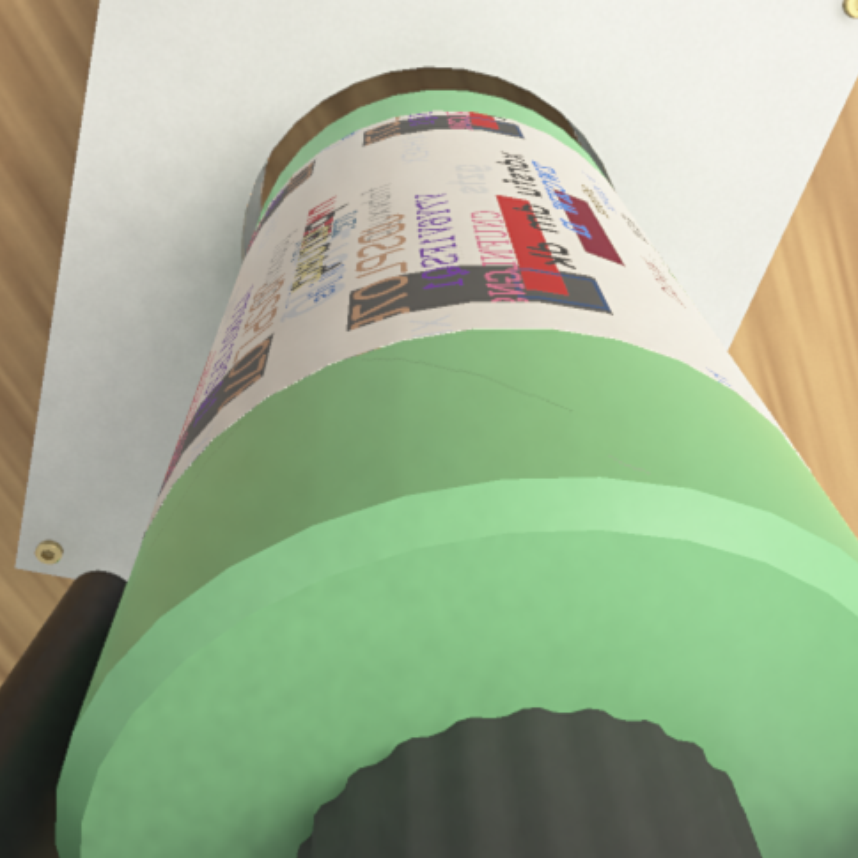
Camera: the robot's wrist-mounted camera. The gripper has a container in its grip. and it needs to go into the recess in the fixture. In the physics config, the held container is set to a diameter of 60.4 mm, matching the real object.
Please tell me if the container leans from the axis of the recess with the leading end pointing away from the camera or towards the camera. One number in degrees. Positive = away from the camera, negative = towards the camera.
-2
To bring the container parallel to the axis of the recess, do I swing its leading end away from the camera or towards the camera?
away
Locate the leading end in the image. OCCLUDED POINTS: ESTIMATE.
(443, 277)
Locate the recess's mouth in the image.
(437, 266)
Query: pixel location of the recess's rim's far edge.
(462, 429)
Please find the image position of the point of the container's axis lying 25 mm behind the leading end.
(453, 346)
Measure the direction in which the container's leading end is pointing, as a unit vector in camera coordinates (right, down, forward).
[-0.10, -0.48, 0.87]
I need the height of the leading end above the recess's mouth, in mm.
4.8
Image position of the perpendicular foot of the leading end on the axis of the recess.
(438, 275)
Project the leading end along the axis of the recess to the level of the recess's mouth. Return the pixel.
(442, 267)
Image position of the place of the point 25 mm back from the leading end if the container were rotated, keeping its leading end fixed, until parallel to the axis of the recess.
(453, 340)
